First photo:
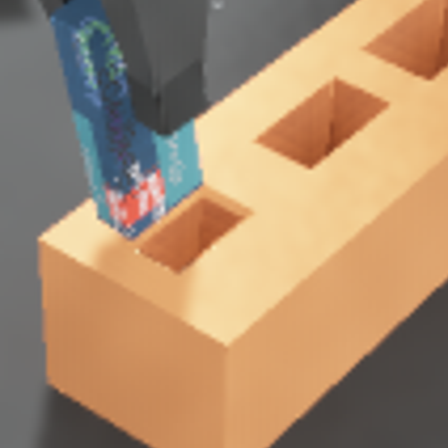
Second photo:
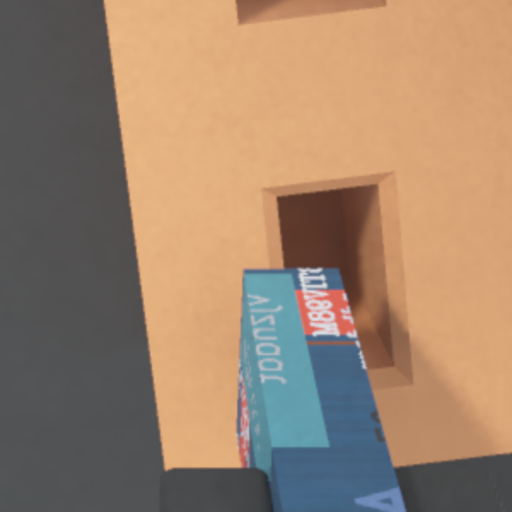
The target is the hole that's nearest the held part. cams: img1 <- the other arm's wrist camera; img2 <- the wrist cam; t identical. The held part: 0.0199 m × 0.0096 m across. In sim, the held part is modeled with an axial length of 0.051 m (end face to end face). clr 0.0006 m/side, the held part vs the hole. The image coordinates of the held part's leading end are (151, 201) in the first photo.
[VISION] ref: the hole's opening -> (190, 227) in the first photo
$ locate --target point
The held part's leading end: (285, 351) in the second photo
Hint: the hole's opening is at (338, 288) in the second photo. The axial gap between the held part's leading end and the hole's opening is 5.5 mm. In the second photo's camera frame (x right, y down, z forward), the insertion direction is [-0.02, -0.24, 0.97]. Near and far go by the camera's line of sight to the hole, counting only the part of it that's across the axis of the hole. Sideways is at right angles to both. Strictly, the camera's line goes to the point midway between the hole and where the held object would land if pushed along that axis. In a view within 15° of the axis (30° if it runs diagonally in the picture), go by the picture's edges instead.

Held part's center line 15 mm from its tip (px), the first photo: (140, 146)
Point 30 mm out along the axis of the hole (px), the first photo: (193, 103)
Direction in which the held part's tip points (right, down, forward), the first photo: [0.12, 0.60, 0.79]
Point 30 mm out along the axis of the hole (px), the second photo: (395, 413)
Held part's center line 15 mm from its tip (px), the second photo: (303, 440)
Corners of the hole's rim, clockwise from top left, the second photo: (278, 201), (381, 188), (397, 372), (297, 385)
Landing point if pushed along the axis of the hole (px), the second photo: (279, 331)
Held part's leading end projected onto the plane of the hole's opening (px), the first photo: (151, 223)
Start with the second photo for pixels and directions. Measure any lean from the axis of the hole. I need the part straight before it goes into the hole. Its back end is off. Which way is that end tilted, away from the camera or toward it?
Away from the camera.
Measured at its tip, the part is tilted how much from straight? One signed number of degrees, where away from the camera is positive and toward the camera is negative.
-9°
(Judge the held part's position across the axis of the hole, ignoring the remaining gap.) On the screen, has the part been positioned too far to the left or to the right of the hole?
It has been positioned too far to the left.
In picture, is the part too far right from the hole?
No
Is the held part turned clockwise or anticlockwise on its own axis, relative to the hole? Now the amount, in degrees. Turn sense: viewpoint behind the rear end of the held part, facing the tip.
7 degrees clockwise
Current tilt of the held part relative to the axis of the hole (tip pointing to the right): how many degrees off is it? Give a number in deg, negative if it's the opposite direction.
+4
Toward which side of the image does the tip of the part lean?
Right
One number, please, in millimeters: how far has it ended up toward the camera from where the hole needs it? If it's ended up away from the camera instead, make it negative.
-2.2 mm
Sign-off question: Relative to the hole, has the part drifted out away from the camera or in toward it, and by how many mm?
Out away from the camera, 2.2 mm
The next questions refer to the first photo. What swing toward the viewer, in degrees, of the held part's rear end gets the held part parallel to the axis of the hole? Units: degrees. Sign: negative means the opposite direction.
-6
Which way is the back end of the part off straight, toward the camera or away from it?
Toward the camera, by 6°.
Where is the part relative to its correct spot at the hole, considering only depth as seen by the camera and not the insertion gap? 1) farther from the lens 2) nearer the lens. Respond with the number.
1
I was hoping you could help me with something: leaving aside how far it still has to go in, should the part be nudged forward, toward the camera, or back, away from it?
forward
